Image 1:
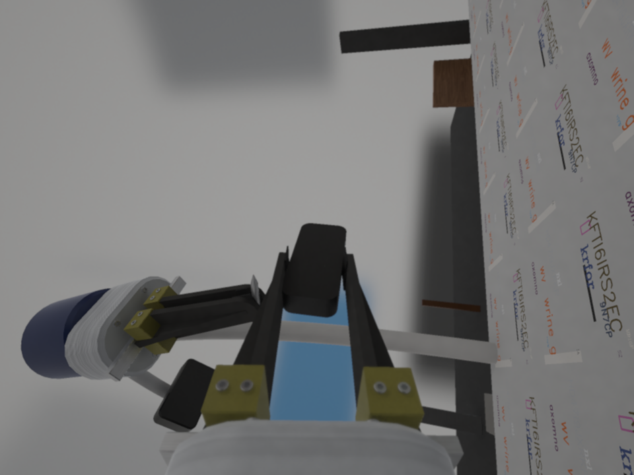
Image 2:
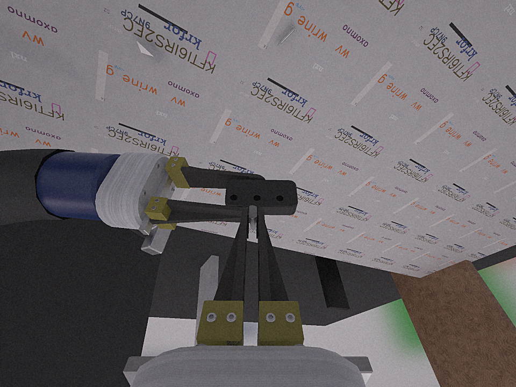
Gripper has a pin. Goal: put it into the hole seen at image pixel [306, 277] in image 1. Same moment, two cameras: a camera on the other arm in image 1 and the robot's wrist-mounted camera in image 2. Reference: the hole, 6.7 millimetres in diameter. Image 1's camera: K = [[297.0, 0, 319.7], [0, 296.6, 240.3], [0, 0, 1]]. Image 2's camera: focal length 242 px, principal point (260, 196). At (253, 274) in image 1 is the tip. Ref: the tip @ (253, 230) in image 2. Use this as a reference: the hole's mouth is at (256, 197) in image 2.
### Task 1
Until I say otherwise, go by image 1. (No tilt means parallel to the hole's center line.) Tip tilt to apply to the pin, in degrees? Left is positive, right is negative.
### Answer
+2.8°

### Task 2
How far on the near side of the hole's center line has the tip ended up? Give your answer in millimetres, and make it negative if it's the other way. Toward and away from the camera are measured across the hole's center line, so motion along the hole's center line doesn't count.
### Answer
-9

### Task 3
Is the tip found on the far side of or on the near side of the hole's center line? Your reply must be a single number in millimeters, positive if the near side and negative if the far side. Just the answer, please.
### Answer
-9

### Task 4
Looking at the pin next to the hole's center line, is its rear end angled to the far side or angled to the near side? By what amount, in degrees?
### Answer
near side, 1.1°
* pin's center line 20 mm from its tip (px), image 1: (255, 296)
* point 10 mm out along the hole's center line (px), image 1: (306, 288)
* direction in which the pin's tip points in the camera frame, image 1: [0.05, -0.80, -0.59]
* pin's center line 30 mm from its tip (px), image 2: (252, 214)
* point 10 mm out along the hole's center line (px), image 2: (257, 191)
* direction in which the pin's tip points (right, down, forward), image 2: [0.00, 0.53, 0.85]
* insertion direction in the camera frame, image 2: [-0.03, 0.57, 0.82]
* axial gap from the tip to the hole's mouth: 0 mm
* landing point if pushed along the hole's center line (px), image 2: (253, 230)
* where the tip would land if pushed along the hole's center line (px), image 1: (253, 274)
